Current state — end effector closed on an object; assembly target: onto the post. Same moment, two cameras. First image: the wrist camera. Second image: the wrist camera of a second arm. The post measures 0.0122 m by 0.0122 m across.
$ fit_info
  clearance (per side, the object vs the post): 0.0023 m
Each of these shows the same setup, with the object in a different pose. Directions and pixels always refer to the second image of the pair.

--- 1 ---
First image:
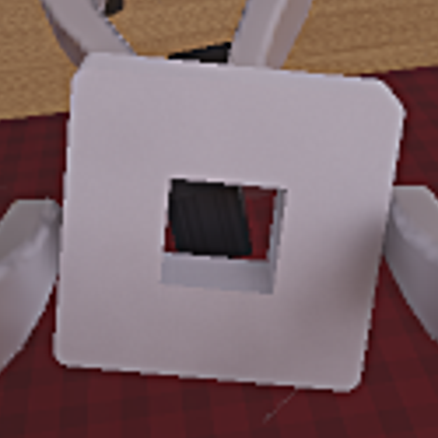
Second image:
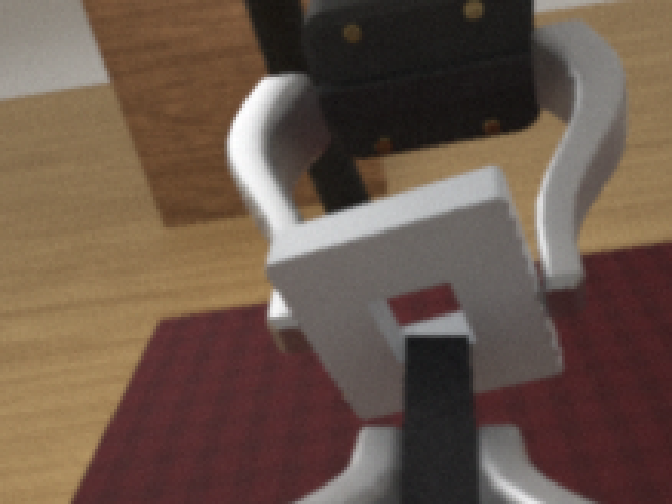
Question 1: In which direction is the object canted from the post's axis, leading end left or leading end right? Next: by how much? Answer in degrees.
left, 0.1 deg

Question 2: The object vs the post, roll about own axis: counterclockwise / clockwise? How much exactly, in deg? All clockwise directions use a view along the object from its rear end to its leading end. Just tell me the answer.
clockwise, 18.3 deg

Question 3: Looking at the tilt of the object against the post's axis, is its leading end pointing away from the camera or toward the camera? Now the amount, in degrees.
toward, 0.5 deg

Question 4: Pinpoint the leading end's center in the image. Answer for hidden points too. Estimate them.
(422, 324)

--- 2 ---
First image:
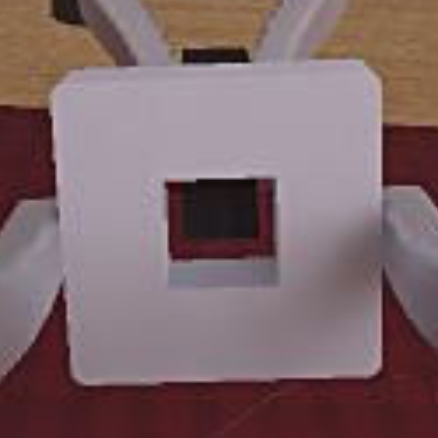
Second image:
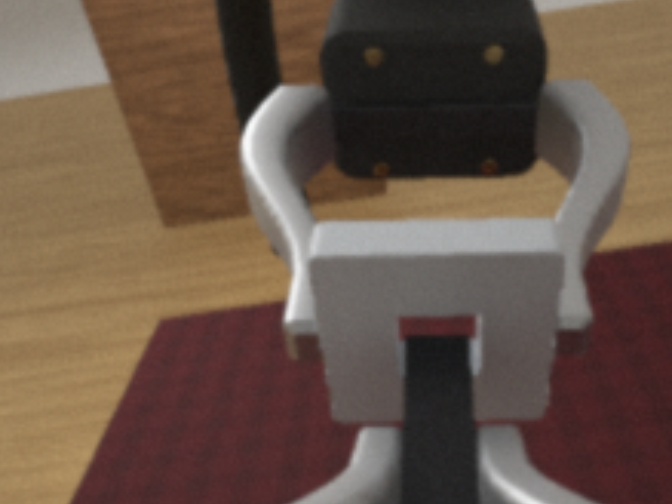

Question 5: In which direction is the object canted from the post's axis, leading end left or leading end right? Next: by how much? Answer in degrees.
0.0 deg

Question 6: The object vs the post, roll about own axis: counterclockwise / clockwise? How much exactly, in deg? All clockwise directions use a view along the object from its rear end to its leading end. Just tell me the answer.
0.0 deg

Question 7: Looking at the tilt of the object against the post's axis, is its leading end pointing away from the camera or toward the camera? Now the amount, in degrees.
0.0 deg

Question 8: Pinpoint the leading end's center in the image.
(438, 347)

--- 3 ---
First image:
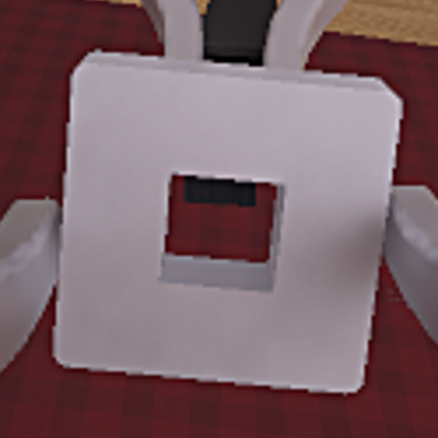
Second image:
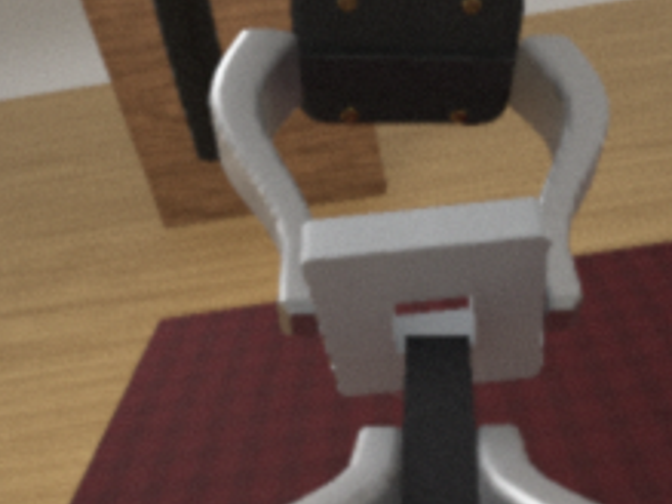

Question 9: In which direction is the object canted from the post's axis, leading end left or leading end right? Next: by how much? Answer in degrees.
right, 4.1 deg

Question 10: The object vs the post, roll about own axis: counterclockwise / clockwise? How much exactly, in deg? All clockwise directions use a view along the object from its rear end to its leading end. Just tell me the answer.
clockwise, 3.3 deg

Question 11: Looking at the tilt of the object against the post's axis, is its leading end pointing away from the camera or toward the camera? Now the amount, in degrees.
away, 8.5 deg

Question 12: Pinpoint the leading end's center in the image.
(433, 325)

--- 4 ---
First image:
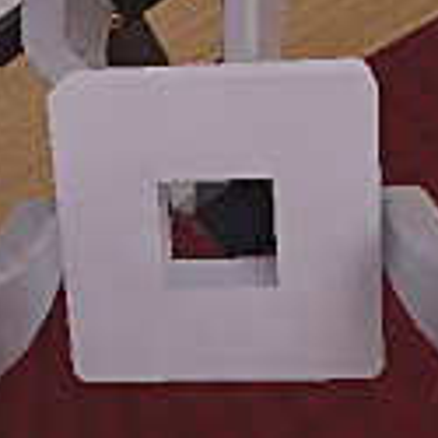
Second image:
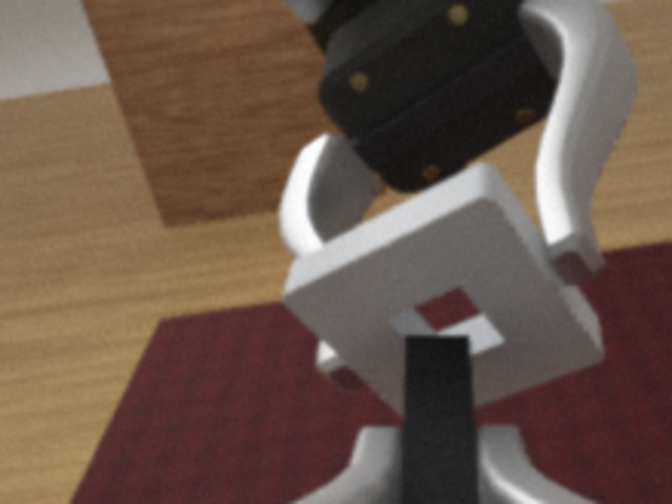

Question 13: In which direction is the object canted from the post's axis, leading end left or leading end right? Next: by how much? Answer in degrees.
left, 3.5 deg

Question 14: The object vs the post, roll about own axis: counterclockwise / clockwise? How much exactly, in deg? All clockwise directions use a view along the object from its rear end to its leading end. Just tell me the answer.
clockwise, 32.2 deg

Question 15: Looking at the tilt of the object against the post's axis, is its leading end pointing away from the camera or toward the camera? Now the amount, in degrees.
away, 1.3 deg

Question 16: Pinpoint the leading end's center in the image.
(446, 330)

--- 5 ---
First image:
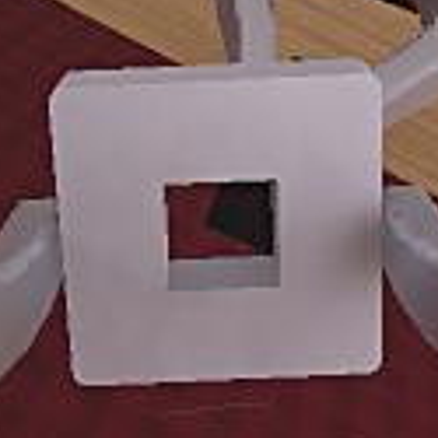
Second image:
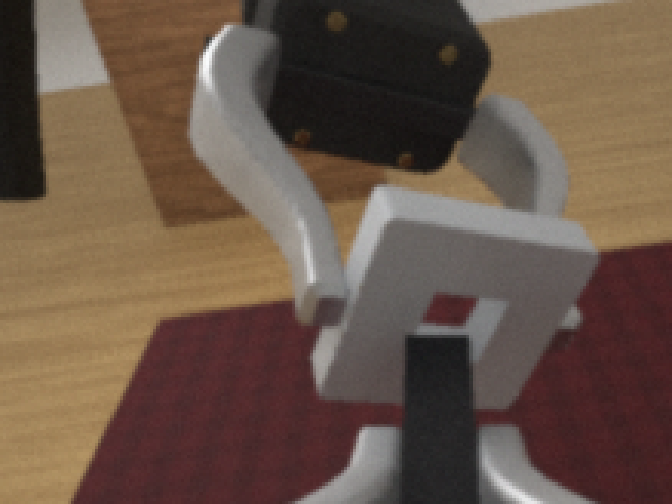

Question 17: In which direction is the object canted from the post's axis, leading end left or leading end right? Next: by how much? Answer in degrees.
right, 14.3 deg

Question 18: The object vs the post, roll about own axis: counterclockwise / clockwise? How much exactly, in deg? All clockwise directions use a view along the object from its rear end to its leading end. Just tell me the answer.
counterclockwise, 22.5 deg

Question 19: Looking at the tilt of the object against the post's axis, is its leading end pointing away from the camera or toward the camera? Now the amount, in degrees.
away, 1.3 deg

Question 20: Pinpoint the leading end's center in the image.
(457, 328)
